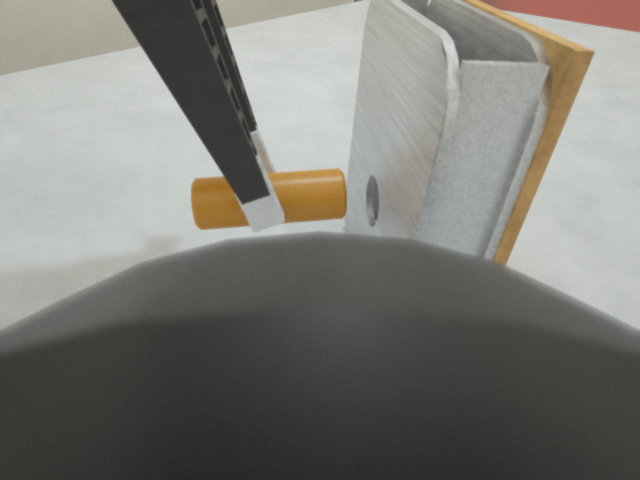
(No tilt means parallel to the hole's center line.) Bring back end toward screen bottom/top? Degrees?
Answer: Toward screen top, 4°
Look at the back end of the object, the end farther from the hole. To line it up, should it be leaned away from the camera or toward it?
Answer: Toward it
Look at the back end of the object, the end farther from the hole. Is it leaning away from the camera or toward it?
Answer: Away
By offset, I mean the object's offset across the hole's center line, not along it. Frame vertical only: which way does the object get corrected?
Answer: Toward the bottom
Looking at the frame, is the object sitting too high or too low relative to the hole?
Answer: Too high
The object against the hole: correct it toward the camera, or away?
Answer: toward the camera
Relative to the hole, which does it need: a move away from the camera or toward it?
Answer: toward
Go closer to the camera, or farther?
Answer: Closer.
